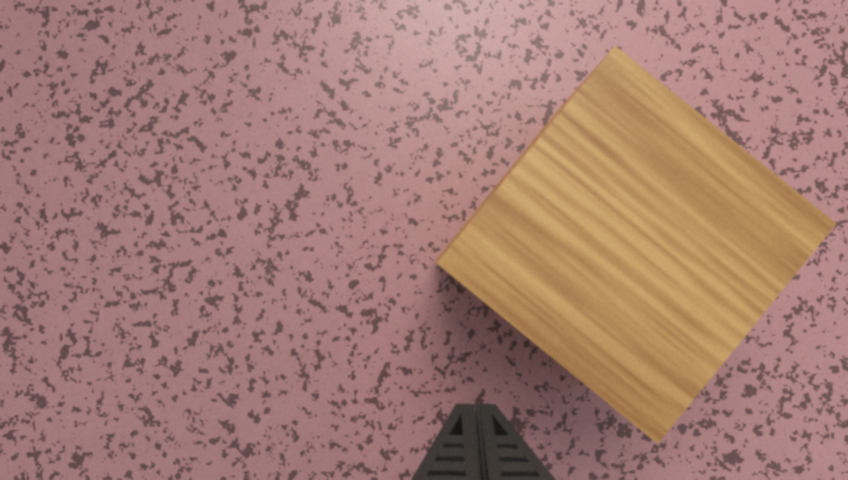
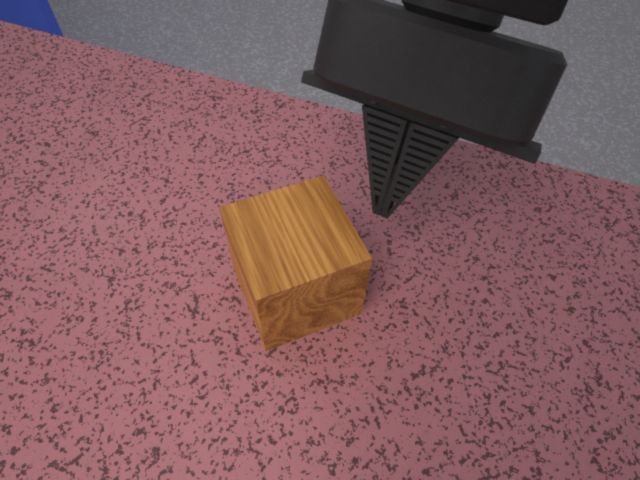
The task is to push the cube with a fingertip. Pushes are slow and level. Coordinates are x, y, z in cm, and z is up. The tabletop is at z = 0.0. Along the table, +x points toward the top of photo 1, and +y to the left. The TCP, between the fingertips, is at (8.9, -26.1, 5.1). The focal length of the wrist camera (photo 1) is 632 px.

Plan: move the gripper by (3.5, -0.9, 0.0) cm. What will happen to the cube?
It slides, and turns clockwise by about 20° (seen from above).

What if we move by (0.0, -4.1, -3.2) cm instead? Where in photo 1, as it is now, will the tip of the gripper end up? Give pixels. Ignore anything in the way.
(616, 391)

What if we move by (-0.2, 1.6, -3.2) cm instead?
(406, 399)

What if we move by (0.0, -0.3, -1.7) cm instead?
(483, 404)
